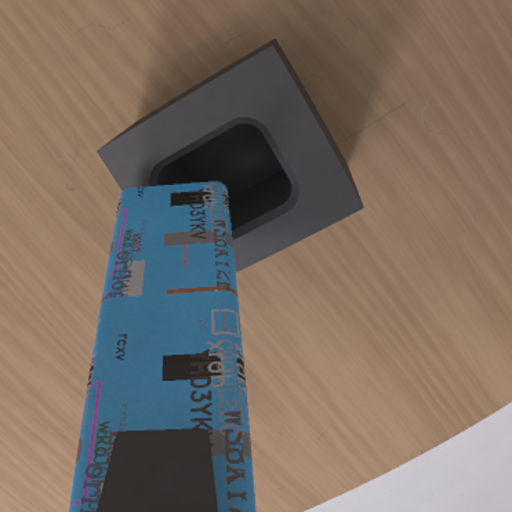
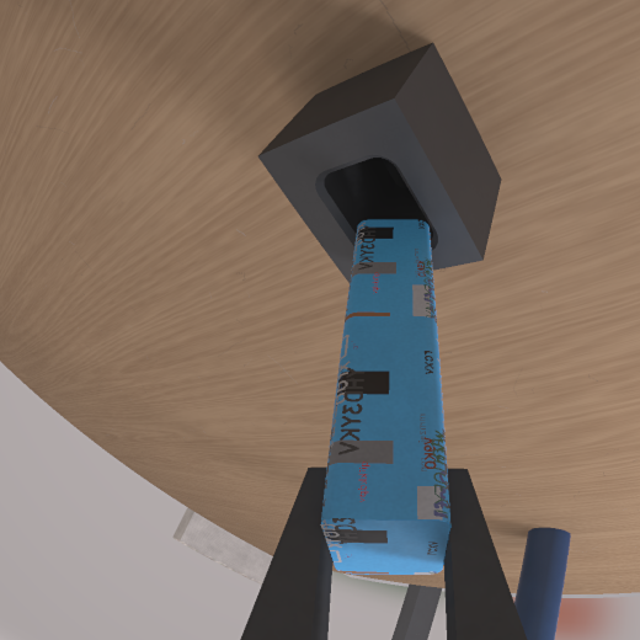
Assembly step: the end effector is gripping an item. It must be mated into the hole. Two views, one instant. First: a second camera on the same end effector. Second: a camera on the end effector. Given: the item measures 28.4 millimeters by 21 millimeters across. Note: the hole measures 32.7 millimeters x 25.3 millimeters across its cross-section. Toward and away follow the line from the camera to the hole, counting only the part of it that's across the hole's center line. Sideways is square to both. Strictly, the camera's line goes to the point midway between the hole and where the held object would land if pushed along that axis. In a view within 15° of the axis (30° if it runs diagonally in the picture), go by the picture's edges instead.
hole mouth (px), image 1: [223, 187]
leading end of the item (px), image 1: [176, 217]
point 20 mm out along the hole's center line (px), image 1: [214, 212]
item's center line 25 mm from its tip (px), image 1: [174, 279]
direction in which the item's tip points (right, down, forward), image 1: [0.00, -0.53, 0.85]
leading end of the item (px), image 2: [393, 259]
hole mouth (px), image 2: [376, 213]
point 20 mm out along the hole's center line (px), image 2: [353, 258]
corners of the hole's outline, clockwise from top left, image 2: [314, 181], [384, 156], [437, 245], [369, 260]
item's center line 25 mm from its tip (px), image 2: [392, 315]
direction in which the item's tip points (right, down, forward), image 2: [0.00, -0.53, 0.85]
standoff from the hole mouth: 0.005 m
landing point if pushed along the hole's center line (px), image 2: [398, 248]
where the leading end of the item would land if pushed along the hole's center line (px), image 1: [179, 210]

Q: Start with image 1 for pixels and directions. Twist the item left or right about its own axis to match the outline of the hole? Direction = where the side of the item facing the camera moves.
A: left

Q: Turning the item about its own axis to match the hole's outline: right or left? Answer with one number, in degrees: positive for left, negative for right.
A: 28

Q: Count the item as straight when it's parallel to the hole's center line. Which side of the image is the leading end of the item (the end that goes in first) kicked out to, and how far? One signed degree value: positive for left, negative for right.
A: 14°

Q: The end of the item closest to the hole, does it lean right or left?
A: It leans left.

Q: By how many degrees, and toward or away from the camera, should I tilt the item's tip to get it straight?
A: 11 degrees, away from the camera.

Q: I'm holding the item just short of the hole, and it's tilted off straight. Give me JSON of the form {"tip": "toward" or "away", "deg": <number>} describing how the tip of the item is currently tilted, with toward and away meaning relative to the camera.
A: {"tip": "toward", "deg": 11}

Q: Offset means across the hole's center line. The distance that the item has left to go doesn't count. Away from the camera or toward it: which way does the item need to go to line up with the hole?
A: toward

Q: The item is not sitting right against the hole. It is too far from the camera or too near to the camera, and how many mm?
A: Too far from the camera, by 11 mm.

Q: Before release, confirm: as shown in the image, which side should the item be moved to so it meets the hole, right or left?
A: Right

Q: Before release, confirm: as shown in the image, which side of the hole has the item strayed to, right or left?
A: Left

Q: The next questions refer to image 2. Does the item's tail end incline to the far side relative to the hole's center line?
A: no

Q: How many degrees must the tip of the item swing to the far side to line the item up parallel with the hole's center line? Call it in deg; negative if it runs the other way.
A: -13
